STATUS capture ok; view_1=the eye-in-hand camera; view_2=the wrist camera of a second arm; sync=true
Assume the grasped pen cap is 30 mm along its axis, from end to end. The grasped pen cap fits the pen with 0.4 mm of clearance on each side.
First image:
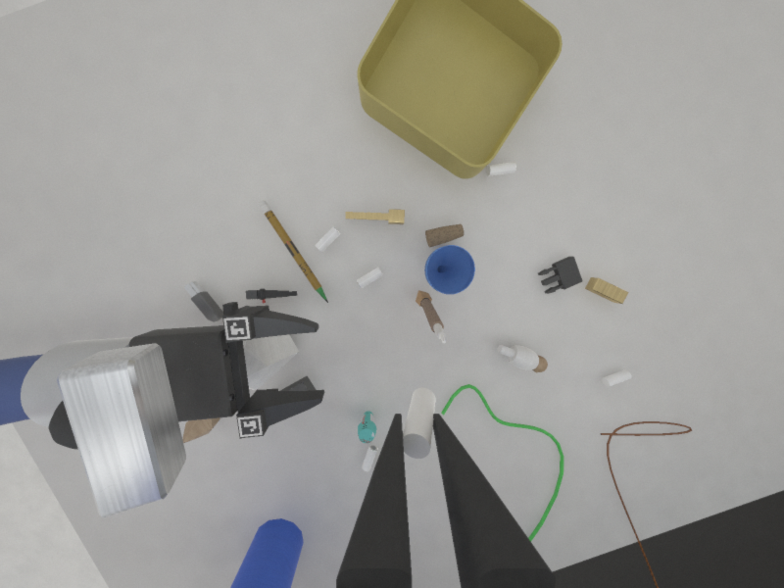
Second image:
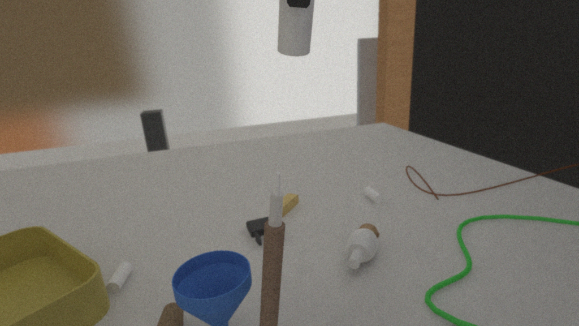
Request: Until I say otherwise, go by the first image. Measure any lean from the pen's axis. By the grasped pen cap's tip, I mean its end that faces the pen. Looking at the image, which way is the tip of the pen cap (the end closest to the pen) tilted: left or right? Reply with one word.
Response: right
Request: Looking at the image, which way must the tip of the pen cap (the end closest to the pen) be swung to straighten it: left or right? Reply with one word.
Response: left
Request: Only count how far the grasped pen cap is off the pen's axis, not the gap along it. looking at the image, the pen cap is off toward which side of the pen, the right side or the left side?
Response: the left side
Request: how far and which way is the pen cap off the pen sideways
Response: 21.1 mm left
